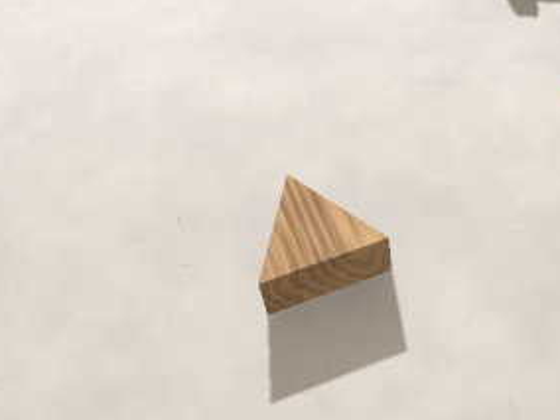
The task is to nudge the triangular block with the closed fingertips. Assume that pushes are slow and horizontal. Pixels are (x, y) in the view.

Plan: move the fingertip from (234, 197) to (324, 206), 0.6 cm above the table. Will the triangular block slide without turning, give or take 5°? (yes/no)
no
